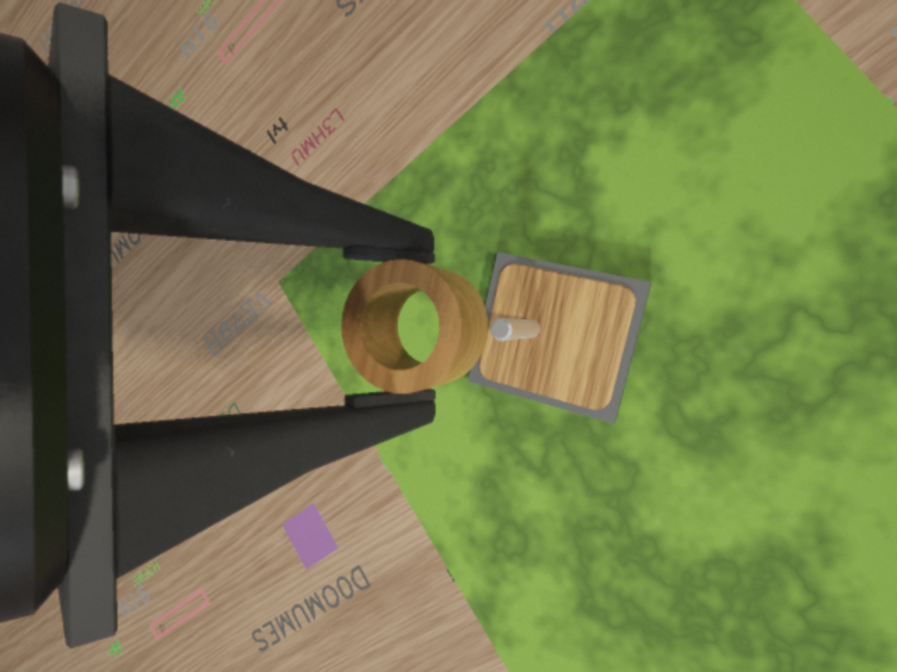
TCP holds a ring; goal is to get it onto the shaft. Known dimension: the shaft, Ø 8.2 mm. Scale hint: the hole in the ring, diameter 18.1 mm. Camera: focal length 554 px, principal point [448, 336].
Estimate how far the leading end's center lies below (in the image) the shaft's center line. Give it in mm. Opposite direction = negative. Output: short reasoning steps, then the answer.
Leading end at [432, 326], shaft at [500, 329]
Gap along the axis ≈ 72.5 mm
Pushed straight on, it lands at [512, 325]
Its miss has a component of 3.5 px up in the image
Scale that way ≈ 2.79 px/mm
Offset = 3.5 / 2.79 = 1.3 mm
Answer: -1.3

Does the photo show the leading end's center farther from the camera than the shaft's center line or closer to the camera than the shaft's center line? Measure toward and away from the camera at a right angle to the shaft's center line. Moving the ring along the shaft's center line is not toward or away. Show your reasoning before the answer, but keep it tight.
Leading end at [432, 326], shaft at [500, 329]
Gap along the axis ≈ 72.5 mm
Pushed straight on, it lands at [512, 325]
Its miss has a component of 12.7 px closer to the camera
Scale that way ≈ 2.7 px/mm
Offset = 12.7 / 2.7 = 4.7 mm
Answer: closer
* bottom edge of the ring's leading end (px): [433, 384]
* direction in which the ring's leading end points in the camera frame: [0.37, -0.02, 0.93]
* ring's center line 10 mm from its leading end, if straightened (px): [414, 326]
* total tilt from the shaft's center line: 0 degrees
